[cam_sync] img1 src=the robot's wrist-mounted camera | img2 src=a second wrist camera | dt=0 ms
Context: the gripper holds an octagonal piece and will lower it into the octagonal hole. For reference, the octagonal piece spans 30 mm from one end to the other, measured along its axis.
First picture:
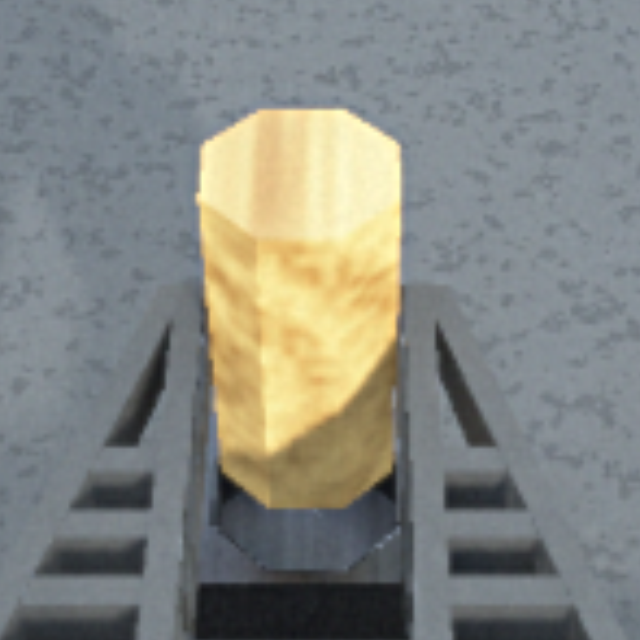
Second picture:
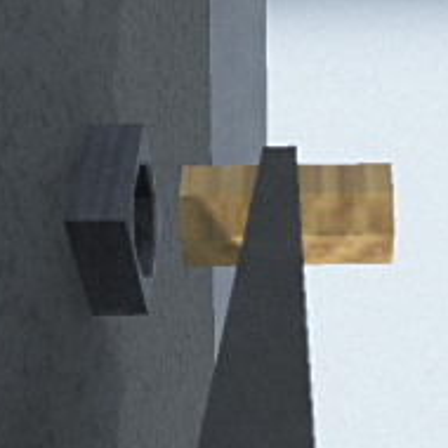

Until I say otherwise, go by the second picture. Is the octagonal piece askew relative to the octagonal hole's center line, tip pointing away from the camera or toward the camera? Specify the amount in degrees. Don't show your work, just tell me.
0 deg

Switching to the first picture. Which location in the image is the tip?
[307, 442]

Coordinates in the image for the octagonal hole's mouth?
[308, 491]

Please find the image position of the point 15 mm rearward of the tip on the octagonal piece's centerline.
[304, 316]

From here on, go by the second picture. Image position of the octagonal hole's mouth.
[146, 219]

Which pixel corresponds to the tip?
[187, 216]

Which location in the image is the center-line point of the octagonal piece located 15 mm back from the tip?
[289, 214]

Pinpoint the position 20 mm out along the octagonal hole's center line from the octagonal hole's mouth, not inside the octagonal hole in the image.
[283, 217]

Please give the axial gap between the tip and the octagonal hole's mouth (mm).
5.9

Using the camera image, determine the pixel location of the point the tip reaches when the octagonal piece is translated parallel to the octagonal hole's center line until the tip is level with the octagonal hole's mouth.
[146, 217]

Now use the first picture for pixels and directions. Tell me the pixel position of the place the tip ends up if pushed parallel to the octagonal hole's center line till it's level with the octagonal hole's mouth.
[308, 487]
